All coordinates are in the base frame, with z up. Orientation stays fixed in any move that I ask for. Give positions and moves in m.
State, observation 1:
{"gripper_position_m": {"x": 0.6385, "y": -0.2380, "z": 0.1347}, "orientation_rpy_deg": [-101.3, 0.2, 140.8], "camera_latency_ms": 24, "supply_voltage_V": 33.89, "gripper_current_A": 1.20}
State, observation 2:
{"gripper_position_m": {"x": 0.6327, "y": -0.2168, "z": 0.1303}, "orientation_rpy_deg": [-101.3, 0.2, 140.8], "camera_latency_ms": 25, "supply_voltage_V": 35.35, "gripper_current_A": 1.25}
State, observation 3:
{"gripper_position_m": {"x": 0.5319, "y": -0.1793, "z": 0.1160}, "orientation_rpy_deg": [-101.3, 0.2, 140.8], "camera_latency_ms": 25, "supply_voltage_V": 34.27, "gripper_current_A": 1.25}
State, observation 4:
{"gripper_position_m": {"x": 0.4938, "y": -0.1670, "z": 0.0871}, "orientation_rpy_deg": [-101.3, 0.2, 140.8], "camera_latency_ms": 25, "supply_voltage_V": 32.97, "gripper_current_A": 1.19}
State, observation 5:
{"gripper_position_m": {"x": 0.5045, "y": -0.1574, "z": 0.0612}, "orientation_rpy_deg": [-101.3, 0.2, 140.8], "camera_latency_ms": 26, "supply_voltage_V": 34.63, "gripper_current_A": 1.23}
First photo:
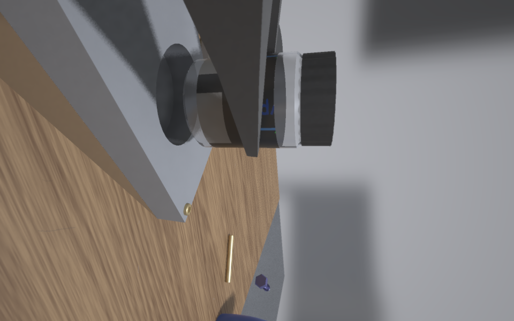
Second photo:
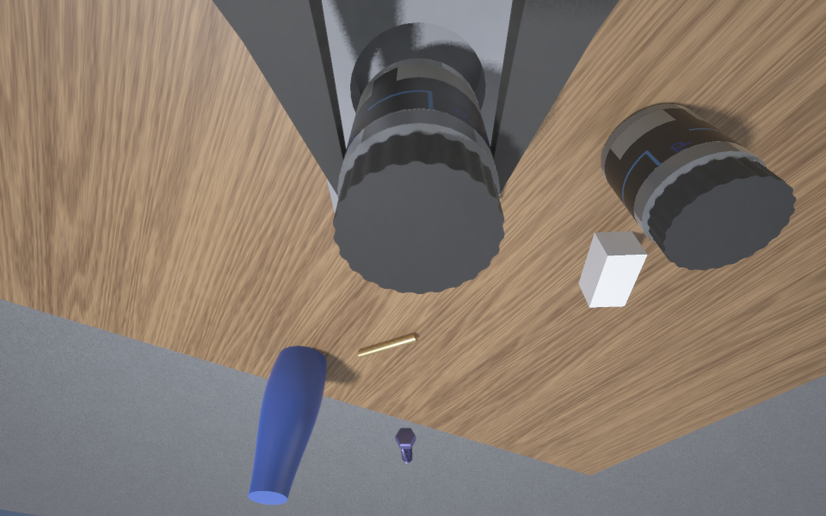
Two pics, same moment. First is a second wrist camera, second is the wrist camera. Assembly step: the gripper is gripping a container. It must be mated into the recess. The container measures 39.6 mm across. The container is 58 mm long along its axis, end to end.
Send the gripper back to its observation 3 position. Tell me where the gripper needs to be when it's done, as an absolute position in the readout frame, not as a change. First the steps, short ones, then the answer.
Now at {"x": 0.5045, "y": -0.1574, "z": 0.0612}
Move by {"x": 0.0274, "y": -0.0219, "z": 0.0548}
x: 0.5045 + 0.0274 = 0.5319
y: -0.1574 - 0.0219 = -0.1793
z: 0.0612 + 0.0548 = 0.1160
=> {"x": 0.5319, "y": -0.1793, "z": 0.1160}
